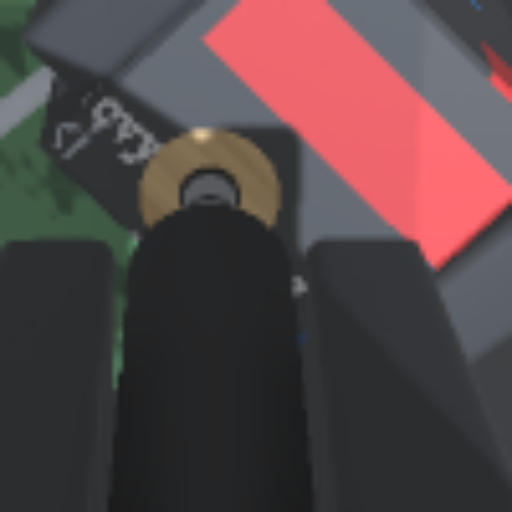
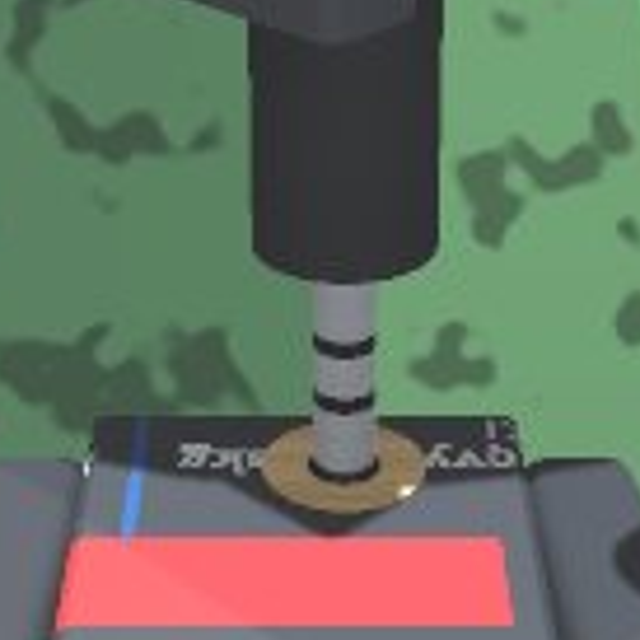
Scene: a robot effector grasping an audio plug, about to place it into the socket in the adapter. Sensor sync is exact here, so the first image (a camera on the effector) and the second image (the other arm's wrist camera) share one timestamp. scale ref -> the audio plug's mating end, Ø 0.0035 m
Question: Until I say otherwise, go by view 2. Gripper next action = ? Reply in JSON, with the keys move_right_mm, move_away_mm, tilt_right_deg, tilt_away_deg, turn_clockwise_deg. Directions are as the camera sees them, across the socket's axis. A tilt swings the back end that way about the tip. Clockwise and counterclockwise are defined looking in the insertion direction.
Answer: {"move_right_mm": 0.0, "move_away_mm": 0.0, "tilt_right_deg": 0, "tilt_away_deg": 0, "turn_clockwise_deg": 0}
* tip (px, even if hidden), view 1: (209, 196)
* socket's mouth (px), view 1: (209, 195)
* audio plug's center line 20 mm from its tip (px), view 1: (210, 323)
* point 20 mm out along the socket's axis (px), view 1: (210, 320)
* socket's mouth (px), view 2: (344, 465)
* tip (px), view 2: (344, 462)
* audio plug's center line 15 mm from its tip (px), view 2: (344, 225)
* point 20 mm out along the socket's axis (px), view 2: (346, 144)
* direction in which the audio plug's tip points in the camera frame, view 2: [0.01, 0.93, 0.38]
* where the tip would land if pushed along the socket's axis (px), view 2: (344, 465)
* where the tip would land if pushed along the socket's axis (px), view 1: (209, 195)
